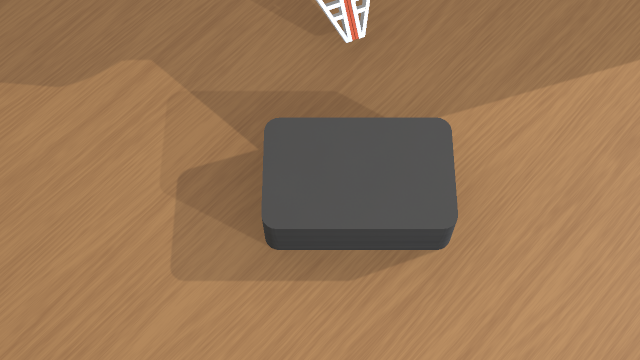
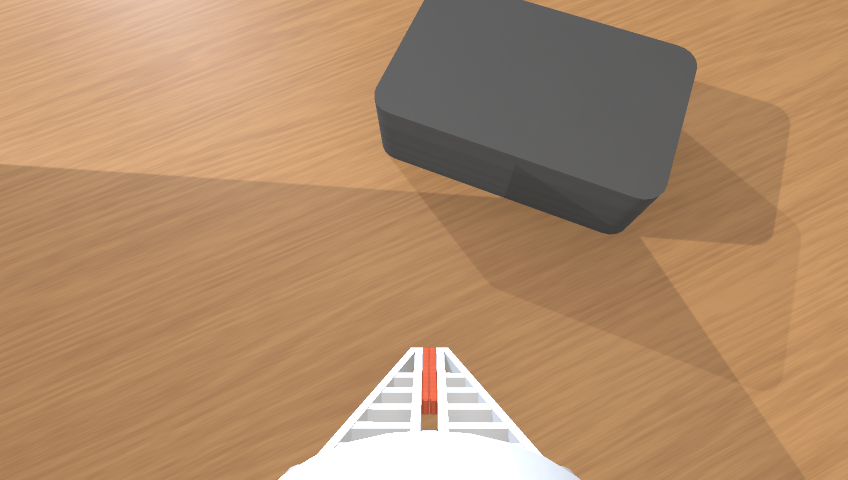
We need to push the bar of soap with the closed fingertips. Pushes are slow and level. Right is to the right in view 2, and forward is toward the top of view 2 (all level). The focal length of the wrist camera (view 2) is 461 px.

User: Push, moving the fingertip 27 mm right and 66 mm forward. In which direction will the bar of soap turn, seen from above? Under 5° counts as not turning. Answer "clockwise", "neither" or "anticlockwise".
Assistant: neither
